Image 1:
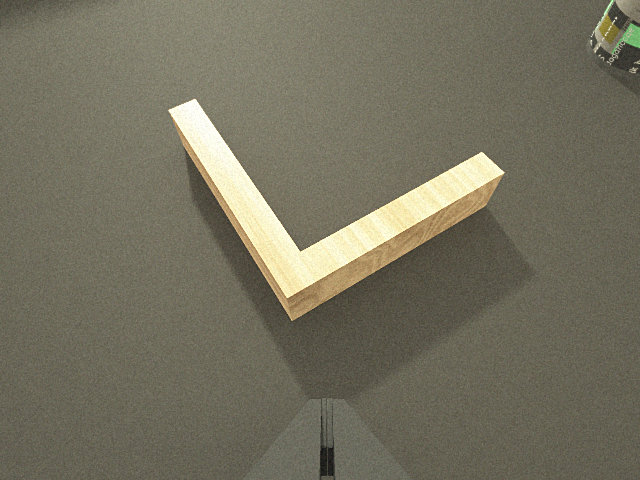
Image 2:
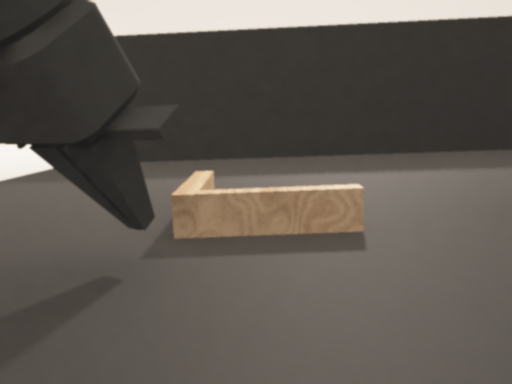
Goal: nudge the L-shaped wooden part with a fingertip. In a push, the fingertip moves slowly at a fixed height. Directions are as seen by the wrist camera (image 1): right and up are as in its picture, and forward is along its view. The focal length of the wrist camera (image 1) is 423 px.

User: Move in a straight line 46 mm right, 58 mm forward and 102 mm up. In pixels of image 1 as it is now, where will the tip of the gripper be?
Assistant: (413, 167)

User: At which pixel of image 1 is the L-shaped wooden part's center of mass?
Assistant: (311, 212)

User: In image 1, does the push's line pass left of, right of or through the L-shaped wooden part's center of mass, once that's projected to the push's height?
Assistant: Right of it

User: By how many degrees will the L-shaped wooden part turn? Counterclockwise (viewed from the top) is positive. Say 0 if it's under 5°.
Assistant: 22
